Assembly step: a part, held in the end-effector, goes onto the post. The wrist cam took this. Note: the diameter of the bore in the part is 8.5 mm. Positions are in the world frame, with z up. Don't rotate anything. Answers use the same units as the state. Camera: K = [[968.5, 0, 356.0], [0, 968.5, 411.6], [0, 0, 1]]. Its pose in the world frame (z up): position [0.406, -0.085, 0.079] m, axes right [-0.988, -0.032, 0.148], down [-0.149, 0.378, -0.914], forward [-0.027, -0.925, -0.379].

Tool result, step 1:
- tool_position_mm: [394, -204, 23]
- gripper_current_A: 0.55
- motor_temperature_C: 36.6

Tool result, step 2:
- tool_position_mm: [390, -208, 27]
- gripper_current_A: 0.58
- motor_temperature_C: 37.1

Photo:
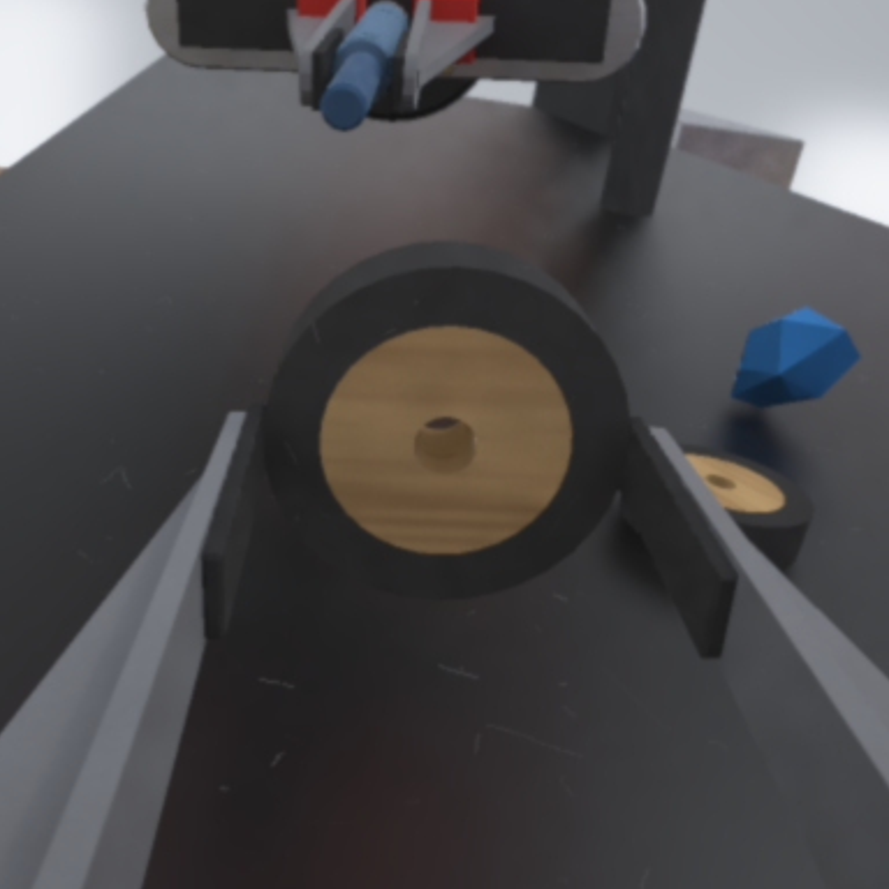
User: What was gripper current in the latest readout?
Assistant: 0.58 A
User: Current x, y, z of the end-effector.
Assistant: [390, -208, 27]
